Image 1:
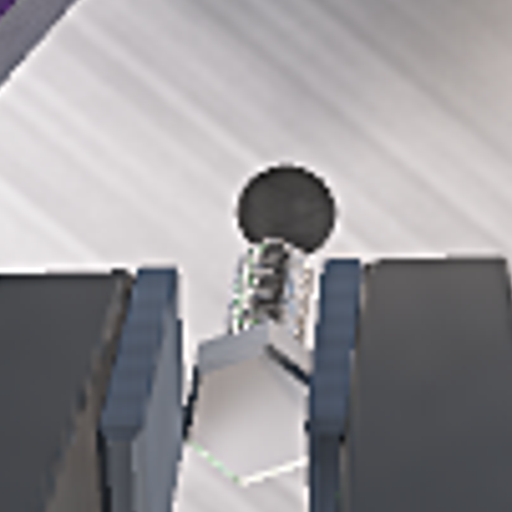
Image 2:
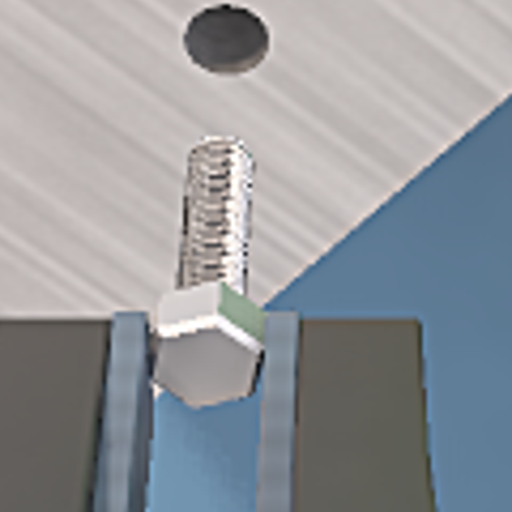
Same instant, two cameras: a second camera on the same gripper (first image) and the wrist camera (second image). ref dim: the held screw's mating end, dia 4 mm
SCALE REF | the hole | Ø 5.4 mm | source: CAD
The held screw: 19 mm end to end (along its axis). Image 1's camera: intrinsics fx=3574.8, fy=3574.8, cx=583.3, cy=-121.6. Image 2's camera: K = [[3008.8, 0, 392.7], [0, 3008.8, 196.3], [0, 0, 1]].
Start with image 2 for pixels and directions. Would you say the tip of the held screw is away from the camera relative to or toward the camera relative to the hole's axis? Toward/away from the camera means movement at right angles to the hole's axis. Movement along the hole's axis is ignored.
away

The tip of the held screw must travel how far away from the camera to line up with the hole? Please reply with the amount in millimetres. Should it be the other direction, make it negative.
-0.7
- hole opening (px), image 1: (286, 212)
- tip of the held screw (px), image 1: (273, 275)
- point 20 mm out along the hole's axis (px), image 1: (265, 348)
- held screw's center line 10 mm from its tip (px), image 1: (263, 346)
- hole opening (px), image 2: (226, 40)
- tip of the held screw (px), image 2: (220, 159)
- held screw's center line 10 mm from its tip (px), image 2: (212, 264)
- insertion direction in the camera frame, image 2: [-0.01, -0.61, 0.79]
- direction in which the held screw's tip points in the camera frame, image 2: [0.00, -0.62, 0.79]
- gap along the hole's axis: 11.7 mm
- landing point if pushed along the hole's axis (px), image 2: (227, 49)
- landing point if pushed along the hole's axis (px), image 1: (285, 200)

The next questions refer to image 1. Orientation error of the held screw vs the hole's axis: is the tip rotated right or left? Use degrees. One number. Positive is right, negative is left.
0
